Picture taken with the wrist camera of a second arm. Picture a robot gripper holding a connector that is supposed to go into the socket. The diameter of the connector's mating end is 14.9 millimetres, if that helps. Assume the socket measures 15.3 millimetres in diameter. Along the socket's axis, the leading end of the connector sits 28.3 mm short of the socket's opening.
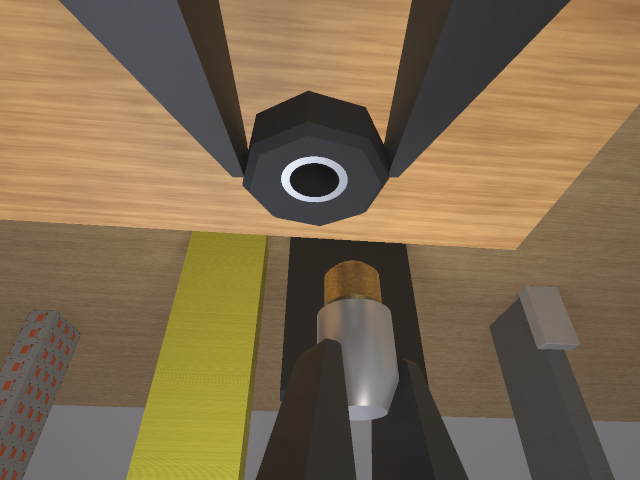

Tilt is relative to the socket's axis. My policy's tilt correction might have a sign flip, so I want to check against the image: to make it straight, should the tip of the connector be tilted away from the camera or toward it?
The tip should be tilted toward the camera.
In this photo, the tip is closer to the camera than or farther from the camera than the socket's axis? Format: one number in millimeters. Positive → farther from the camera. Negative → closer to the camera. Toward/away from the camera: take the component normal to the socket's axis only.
6
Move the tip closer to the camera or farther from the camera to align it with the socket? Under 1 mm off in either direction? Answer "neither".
closer
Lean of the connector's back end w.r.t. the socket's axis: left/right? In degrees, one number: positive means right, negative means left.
0
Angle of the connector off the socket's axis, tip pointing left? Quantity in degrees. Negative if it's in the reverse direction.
0
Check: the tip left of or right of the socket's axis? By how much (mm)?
right, 10 mm
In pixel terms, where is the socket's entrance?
(314, 180)
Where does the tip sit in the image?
(351, 271)
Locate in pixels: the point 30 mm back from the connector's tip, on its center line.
(357, 380)
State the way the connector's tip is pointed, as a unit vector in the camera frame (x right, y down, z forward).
[0.00, -0.78, 0.62]
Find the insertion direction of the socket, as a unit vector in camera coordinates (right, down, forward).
[0.00, -0.83, 0.56]
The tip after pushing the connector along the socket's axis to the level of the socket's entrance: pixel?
(347, 194)
